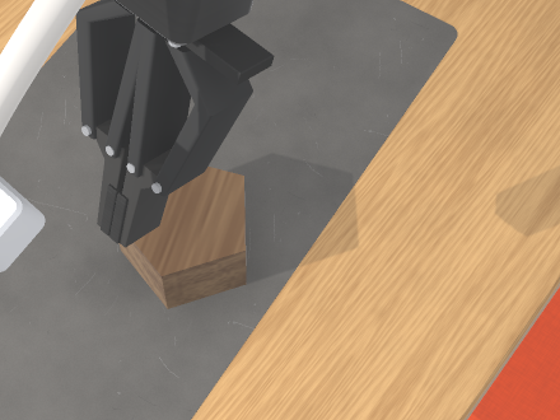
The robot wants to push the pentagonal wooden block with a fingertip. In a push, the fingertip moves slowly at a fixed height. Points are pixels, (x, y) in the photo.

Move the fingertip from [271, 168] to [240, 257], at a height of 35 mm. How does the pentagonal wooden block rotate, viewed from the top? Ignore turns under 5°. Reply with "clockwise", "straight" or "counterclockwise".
clockwise
